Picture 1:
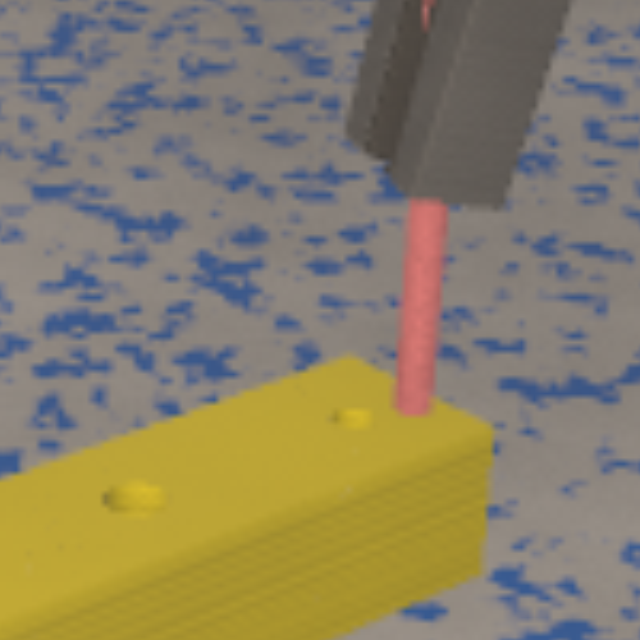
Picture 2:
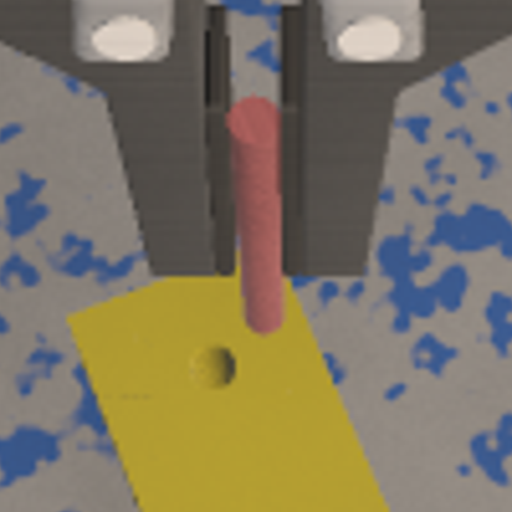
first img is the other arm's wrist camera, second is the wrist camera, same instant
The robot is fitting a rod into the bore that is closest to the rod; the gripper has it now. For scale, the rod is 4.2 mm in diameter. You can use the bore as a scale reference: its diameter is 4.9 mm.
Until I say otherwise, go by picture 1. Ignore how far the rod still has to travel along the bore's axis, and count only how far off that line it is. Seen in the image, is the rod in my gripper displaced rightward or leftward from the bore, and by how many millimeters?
Rightward, 6.3 mm
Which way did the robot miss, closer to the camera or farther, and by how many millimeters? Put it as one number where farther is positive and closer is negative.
-3.0 mm
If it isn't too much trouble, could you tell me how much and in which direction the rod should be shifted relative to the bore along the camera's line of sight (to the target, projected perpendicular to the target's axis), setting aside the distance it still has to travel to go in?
3.0 mm away from the camera
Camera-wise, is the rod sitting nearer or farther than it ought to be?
nearer
